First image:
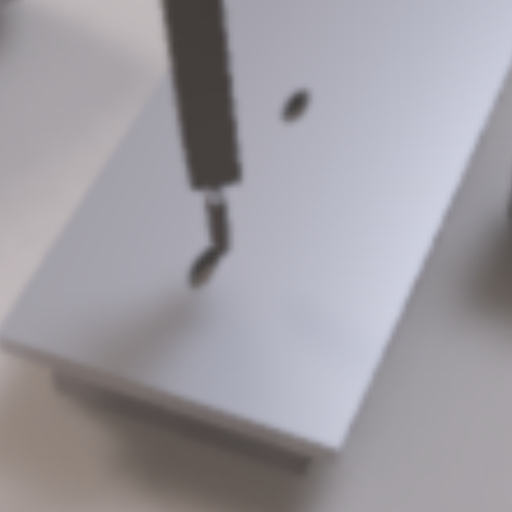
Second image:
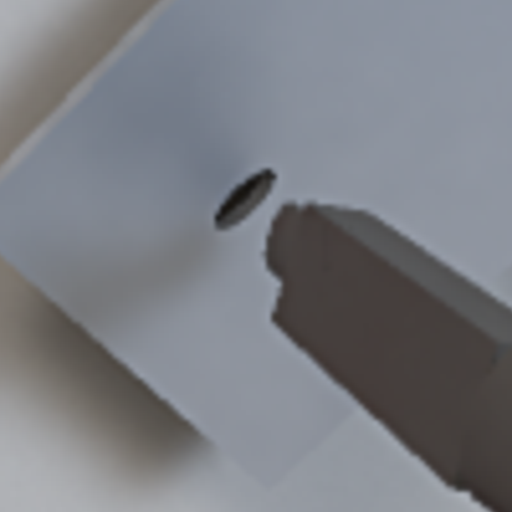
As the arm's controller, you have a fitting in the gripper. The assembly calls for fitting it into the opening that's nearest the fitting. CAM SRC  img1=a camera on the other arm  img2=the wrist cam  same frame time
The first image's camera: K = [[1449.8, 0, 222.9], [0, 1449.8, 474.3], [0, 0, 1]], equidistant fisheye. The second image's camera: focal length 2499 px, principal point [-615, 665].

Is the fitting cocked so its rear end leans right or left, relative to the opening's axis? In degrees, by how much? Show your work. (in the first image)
Leading end at [220, 236]
20 mm back along its center line: [196, 43]
If it were straight, that would be at [213, 52]
The difference has a component of 16.7 px left
At about 13.92 px/mm, that's 16.7 / 13.92 = 1.2 mm
Its rear end leans asin(1.2 / 20) = 3° that way, so its leading end points right
So: left, 3°

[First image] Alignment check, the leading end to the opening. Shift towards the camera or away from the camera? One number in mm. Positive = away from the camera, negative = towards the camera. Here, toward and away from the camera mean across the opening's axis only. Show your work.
The first image: leading end at [220, 236], opening at [204, 266]
The second image: leading end at [280, 235], opening at [244, 200]
Let g be the gap along the axis, d the offset away from the first image's camera, and s the offset to the right in the first image
s ≈ 1.4 mm
In the first image it looks 2.4 mm out along the axis: 0.65 g + 0.76 d - 0.01 s = 2.4
In the second image it looks 0.1 mm across the axis (down is positive): -0.9 d - 0.43 s = 0.1
Solving: g = 4.6 mm, d = -0.8 mm
So: +0.8

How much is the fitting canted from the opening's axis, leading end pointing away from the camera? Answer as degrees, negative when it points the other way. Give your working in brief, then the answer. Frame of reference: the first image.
Leading end at [220, 236]
20 mm back along its center line: [196, 43]
If it were straight, that would be at [213, 52]
The difference has a component of 10.5 px away from the camera
At about 8.96 px/mm, that's 10.5 / 8.96 = 1.2 mm
Its rear end leans asin(1.2 / 20) = 3° that way, so its leading end points towards the camera
So: -3

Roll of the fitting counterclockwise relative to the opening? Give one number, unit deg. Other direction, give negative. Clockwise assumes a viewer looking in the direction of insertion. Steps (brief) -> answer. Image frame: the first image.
Across its leading end, its midline runs from [209, 238] to [230, 234]
Matched to the opening, that would run from [210, 234] to [229, 238]
So it's rolled about 31° counterclockwise
So: +31
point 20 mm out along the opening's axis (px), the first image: [195, 93]
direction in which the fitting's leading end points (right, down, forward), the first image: [0.08, 0.58, 0.81]
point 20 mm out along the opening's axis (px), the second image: [340, 291]
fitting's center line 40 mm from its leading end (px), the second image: [491, 404]
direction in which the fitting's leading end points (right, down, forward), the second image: [0.06, -0.37, 0.93]
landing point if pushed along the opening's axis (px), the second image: [259, 216]
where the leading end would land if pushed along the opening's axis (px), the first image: [221, 273]
